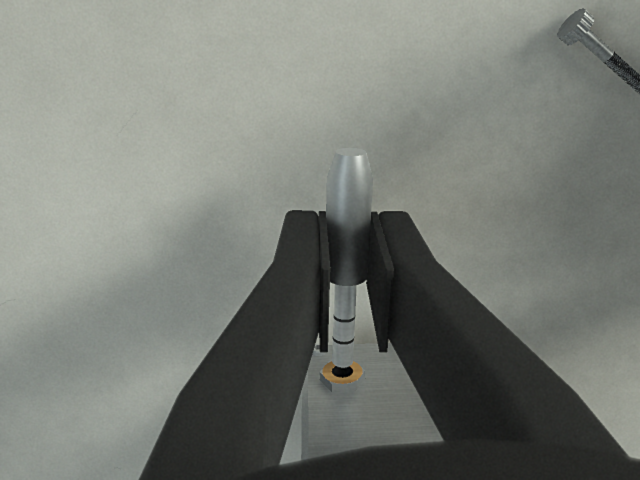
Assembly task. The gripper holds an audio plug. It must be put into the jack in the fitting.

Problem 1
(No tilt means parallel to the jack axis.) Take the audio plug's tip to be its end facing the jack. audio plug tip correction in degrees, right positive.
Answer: 3
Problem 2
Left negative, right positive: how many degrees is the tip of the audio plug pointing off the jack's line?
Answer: -3°
